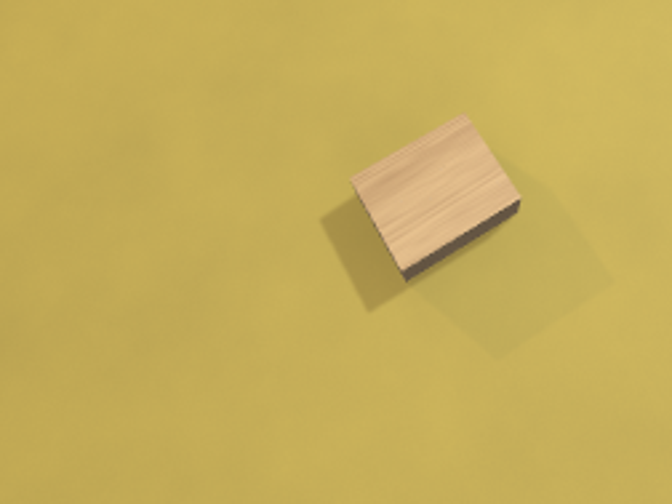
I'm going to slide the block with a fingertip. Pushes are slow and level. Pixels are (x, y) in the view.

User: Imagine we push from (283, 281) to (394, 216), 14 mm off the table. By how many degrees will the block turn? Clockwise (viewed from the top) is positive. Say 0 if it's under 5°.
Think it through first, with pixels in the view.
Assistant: In the view, it goes mostly right.
The center of mass is at (435, 195).
The push's line passes through the center of mass.
Pushing right, through the center of mass, slides it with almost no turn.
Answer: 0
